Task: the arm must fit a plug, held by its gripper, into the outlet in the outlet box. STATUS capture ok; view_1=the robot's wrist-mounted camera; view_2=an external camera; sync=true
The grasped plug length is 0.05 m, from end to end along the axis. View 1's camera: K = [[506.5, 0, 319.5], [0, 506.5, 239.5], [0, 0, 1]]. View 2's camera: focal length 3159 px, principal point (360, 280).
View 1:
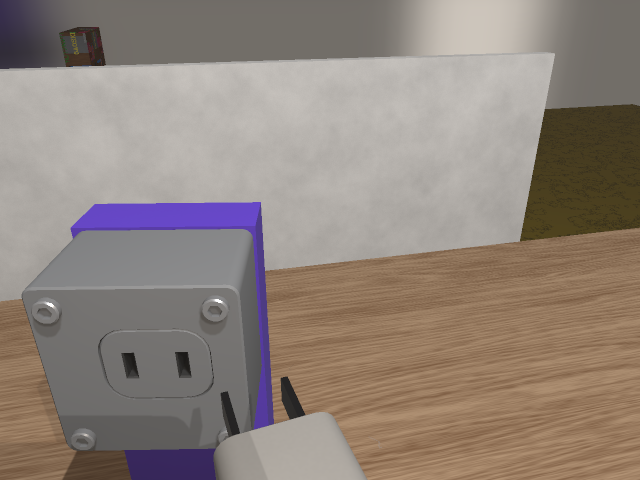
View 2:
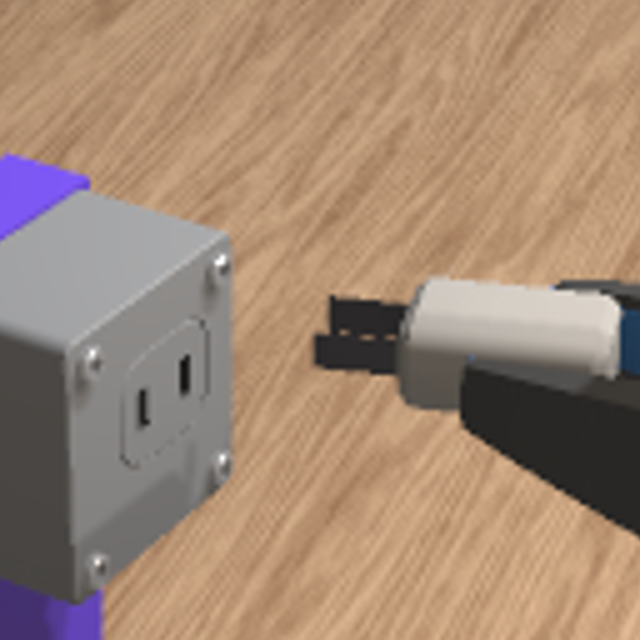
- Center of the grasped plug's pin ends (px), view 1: (255, 394)
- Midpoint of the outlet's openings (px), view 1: (156, 365)
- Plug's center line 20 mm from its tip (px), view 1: (282, 469)
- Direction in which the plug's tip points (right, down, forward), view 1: [-0.35, -0.40, 0.85]
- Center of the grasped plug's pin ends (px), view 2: (320, 331)
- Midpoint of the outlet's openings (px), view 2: (164, 393)
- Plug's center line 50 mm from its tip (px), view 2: (610, 361)
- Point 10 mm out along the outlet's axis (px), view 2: (214, 409)
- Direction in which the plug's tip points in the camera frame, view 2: [-0.98, -0.10, 0.17]
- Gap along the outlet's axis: 15 mm
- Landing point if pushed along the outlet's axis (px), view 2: (245, 308)
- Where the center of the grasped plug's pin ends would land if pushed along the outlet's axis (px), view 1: (261, 349)
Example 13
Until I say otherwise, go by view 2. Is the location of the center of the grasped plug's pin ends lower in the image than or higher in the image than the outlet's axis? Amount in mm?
Higher, 18 mm
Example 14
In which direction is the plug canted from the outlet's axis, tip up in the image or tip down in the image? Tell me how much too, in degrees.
Down, 11 degrees
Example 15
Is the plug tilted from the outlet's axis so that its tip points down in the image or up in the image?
Down
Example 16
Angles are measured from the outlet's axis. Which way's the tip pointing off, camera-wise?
Toward the camera.
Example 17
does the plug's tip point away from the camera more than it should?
no
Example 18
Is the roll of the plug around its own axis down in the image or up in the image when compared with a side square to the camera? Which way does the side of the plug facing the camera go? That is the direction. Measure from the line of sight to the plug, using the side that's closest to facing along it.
Down
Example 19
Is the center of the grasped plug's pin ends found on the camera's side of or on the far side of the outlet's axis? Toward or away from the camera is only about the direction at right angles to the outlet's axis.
Far side
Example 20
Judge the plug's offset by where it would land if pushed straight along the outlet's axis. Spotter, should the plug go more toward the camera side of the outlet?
Yes
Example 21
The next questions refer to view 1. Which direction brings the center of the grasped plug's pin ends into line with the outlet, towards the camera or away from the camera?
Away
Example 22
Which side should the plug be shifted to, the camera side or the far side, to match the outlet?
The far side, 12 mm.
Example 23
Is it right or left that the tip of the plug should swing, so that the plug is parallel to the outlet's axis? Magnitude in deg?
Right, 18 degrees
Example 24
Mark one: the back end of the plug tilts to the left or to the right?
right
